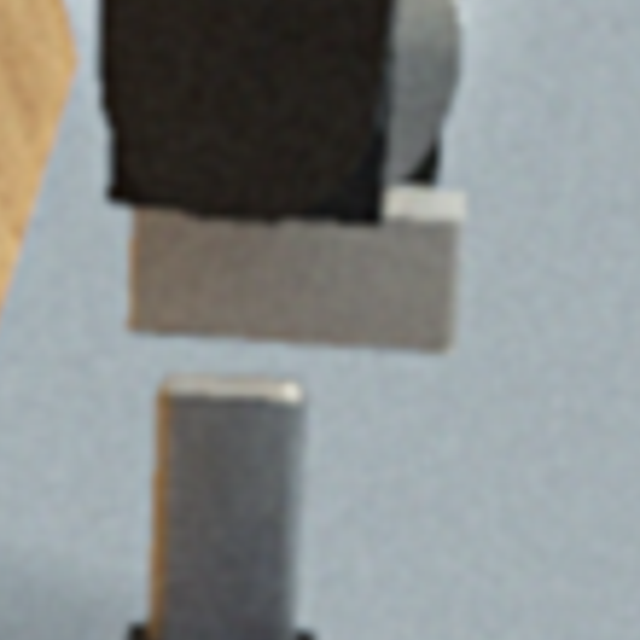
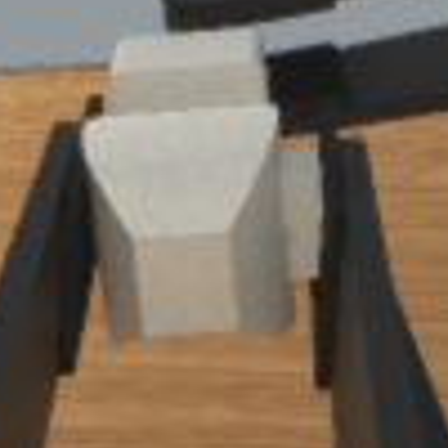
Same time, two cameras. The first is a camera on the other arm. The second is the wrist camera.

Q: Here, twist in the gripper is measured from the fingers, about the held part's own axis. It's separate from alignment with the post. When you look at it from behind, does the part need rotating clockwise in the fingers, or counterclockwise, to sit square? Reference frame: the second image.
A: clockwise
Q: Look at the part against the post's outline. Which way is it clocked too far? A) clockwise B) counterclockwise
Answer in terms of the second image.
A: A
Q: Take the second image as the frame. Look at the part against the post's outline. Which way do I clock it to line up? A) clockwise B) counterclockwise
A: B
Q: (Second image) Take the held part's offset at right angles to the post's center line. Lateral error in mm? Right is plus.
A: 0.8 mm
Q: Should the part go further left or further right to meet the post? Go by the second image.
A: left
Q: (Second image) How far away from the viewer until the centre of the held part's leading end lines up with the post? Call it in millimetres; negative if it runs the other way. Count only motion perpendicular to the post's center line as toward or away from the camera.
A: 4.6
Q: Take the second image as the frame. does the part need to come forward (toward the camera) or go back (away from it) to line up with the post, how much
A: back, 4.6 mm
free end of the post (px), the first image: (233, 377)
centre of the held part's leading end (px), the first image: (298, 325)
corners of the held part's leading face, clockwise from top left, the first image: (155, 297), (457, 316), (457, 356), (123, 334)
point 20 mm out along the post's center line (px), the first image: (247, 89)
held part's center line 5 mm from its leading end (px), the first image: (301, 252)
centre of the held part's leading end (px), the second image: (199, 131)
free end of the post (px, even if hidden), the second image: (190, 153)
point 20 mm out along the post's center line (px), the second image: (181, 250)
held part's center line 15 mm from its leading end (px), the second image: (193, 202)
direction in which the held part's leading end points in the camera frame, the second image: [0.03, -0.27, 0.96]
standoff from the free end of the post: 4.3 mm
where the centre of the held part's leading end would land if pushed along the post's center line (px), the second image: (201, 113)
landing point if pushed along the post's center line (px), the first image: (294, 386)
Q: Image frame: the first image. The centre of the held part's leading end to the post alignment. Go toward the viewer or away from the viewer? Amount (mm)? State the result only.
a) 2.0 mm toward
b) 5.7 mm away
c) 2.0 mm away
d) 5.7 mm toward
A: c
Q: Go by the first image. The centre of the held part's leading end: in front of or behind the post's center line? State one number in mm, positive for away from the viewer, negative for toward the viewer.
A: -2.0
